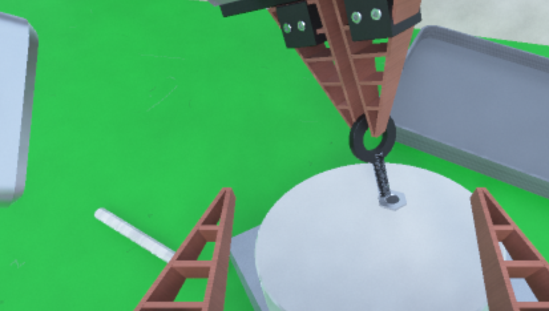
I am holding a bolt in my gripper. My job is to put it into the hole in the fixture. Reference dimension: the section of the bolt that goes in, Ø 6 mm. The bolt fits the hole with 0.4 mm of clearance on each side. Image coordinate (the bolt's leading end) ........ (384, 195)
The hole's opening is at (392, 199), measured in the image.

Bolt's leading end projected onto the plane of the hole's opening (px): (385, 199)
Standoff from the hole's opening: 0.003 m
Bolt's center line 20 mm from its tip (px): (377, 159)
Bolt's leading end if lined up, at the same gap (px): (392, 194)
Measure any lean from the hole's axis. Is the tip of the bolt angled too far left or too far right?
Too far right
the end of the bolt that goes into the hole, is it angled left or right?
right
